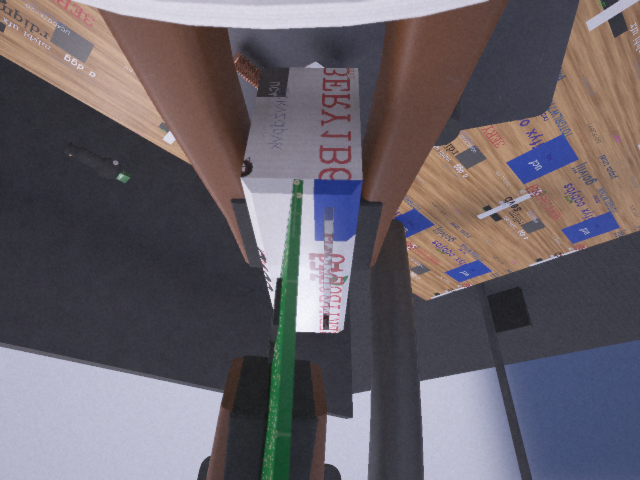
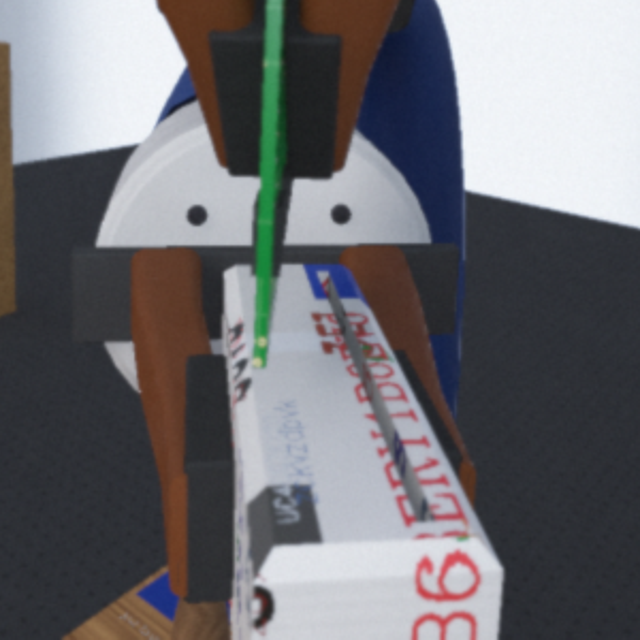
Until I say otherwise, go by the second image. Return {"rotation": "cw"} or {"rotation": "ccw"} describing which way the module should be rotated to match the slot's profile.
{"rotation": "ccw"}
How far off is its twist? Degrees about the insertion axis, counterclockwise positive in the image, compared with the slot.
-9
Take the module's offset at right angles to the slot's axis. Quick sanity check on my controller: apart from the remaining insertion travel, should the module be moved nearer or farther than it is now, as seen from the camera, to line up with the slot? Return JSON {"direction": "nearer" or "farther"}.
{"direction": "nearer"}
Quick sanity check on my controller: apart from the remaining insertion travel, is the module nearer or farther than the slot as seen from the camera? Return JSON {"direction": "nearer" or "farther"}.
{"direction": "farther"}
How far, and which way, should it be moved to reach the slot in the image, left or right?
13 mm right
